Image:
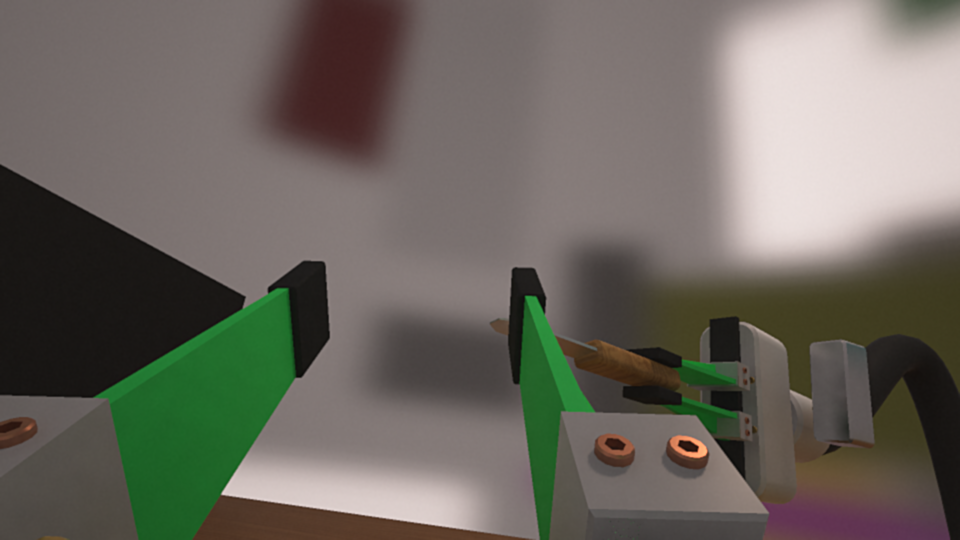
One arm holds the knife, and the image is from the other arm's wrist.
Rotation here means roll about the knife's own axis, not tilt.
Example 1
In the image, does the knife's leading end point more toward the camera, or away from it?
toward
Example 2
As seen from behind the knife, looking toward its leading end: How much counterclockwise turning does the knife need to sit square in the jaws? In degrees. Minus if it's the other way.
11
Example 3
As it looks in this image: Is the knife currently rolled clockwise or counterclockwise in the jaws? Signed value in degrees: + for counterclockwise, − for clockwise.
11
